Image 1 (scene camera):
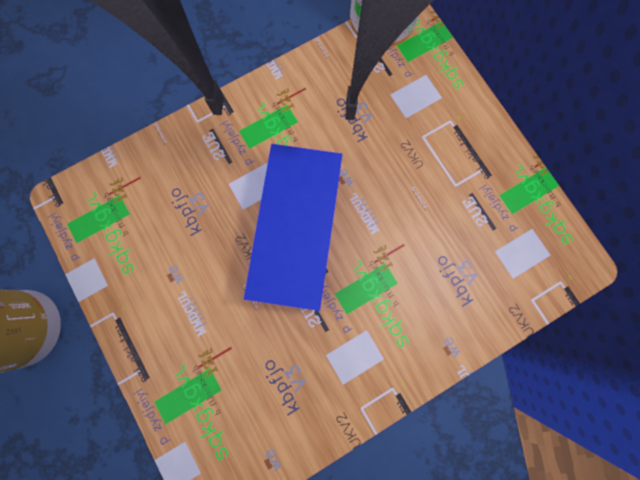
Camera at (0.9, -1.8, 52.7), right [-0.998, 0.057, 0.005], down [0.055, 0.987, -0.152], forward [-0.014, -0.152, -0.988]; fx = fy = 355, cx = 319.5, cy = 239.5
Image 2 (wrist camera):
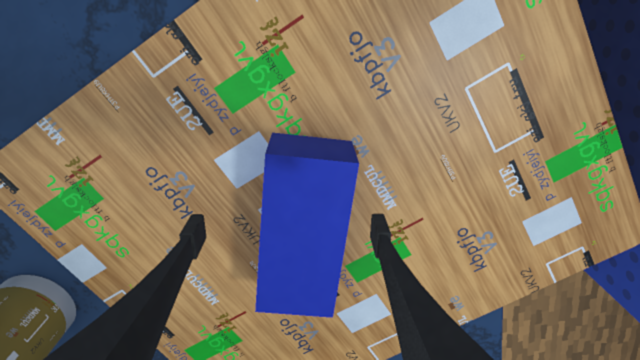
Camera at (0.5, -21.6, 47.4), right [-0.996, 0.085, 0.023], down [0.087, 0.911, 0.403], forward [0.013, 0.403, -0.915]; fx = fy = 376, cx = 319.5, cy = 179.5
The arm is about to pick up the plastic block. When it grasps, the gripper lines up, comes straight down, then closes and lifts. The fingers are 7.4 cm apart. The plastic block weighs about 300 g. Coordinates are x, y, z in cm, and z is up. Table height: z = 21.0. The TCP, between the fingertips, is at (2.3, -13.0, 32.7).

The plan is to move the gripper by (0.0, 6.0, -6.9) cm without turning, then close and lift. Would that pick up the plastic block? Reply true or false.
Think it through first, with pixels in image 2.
Open fingertips: (250, 250) and (358, 249)
Their height above the table: 4.8 cm
Way in: clear.
Between the pads: nothing. They close 0.2 cm short of it.
Answer: false

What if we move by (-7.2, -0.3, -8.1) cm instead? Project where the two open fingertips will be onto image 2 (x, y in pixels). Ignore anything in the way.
(348, 147) and (463, 147)

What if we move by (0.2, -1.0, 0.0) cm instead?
(196, 207) and (365, 206)

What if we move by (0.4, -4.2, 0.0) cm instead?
(173, 136) and (357, 136)

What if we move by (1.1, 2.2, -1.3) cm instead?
(200, 252) and (347, 251)
